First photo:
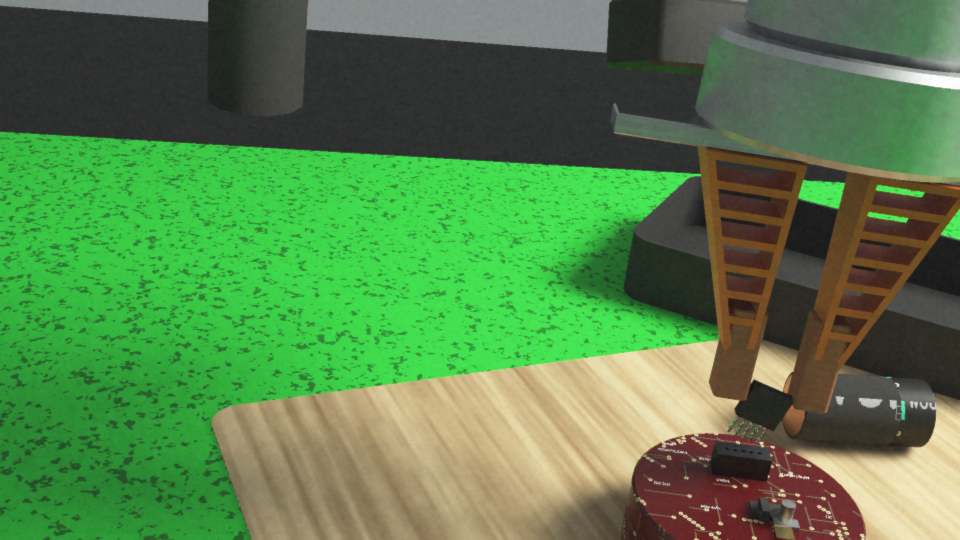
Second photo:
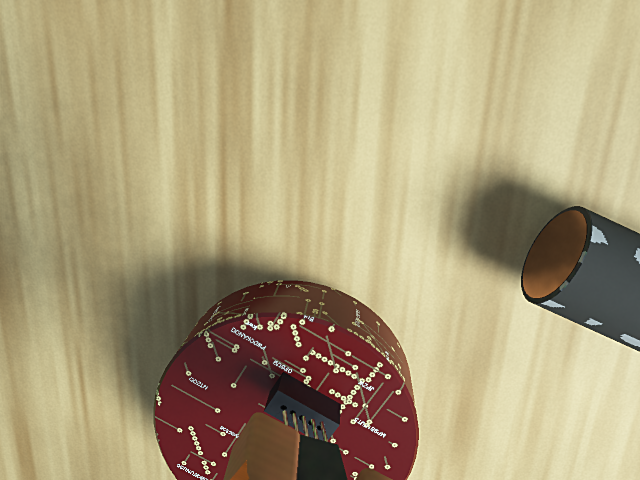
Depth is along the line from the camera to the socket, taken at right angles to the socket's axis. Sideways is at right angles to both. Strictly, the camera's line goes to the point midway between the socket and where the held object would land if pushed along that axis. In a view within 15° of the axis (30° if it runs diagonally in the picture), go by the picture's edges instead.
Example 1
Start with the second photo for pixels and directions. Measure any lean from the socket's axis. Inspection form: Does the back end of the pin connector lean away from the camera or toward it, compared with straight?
The back end leans 7° away from the camera.
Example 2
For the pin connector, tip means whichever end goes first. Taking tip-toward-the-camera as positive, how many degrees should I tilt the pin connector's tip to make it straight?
-7 degrees
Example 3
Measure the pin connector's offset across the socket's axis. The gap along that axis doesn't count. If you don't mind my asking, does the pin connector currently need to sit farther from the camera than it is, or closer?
farther
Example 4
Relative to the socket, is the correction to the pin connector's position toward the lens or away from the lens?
Away from the lens
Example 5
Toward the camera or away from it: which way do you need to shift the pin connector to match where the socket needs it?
Away
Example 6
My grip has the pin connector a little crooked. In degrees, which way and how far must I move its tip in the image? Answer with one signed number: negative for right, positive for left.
-17°
